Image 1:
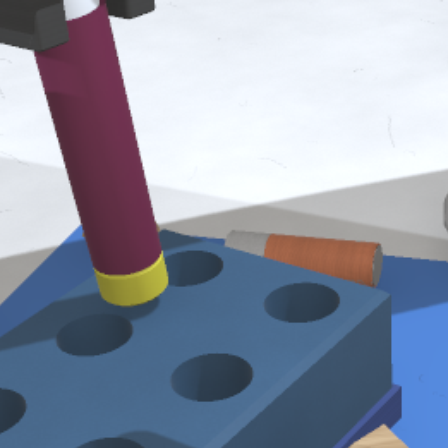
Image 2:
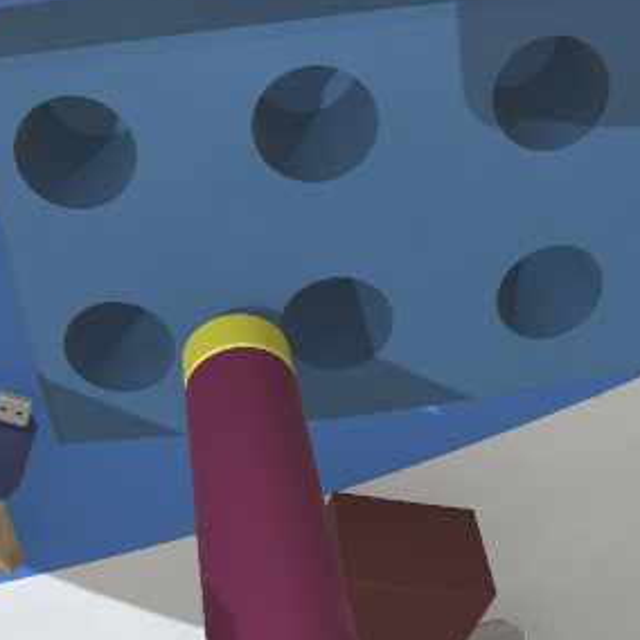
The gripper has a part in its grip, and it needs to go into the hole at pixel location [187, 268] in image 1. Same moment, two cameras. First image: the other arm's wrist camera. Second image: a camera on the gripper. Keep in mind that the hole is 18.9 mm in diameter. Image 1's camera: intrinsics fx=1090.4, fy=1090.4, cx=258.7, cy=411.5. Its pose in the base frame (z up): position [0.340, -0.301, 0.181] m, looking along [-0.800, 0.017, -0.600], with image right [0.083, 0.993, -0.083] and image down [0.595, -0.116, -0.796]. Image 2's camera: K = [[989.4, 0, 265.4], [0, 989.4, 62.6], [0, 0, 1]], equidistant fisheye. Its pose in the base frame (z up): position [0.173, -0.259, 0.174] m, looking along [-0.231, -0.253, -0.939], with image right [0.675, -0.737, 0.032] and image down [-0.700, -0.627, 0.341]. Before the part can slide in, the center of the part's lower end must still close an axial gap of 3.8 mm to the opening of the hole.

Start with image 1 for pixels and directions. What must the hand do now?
Swing the part's back end 4° to the right and 3° away from the viewer, pivoting on its leading end. Shift the part 14 mm to the right and 13 mm away from the viewer. Then push it straight in.
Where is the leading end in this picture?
[135, 288]
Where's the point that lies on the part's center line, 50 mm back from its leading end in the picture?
[88, 101]
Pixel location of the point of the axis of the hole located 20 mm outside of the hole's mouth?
[178, 198]
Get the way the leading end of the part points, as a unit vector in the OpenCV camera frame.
[0.13, 0.75, 0.65]
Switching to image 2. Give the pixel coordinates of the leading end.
[235, 354]
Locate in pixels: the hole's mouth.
[119, 348]
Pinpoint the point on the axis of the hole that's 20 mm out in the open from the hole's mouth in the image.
[107, 426]
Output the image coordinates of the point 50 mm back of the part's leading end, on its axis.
[272, 590]
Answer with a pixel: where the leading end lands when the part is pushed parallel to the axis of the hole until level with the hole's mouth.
[235, 340]
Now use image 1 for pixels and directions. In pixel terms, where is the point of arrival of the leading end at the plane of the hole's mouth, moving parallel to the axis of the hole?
[137, 301]
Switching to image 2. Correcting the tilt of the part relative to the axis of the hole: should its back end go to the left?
Yes
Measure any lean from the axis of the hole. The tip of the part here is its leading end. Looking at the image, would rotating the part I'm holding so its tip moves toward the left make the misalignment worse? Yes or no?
Yes
